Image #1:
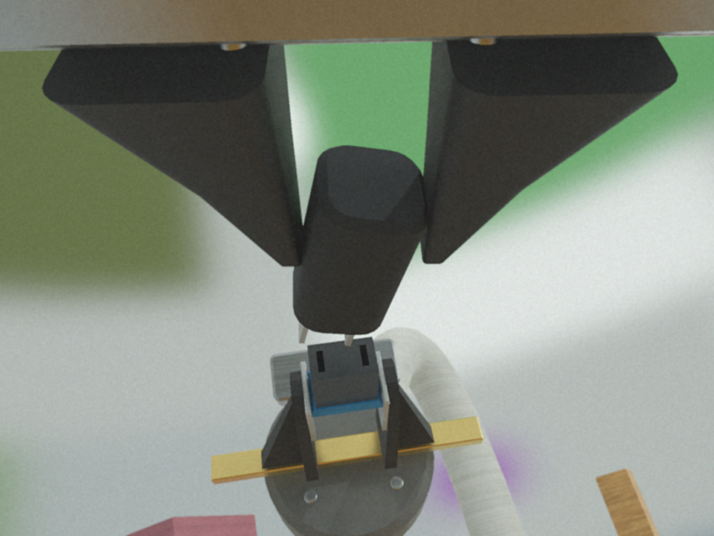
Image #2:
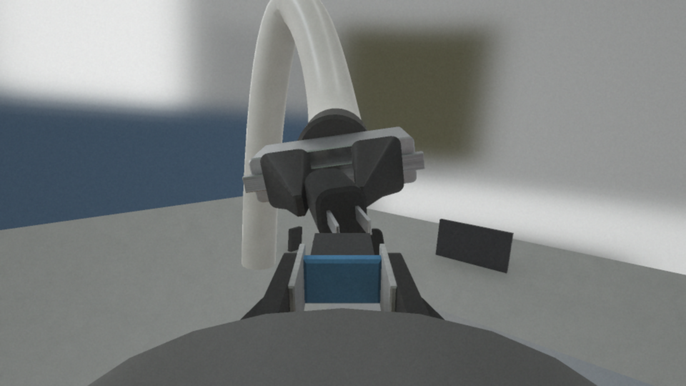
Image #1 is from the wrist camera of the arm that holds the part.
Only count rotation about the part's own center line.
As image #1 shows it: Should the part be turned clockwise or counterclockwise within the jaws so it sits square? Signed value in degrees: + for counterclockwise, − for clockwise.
-3
